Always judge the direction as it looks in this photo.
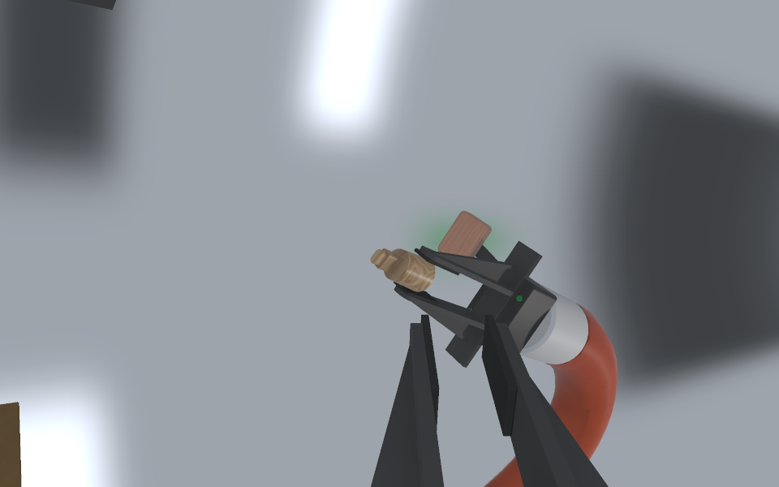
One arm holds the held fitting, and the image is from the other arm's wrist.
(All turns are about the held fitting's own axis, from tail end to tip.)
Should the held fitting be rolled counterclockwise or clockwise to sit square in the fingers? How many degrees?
counterclockwise, 6 degrees
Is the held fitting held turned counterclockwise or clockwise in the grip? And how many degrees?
clockwise, 6 degrees
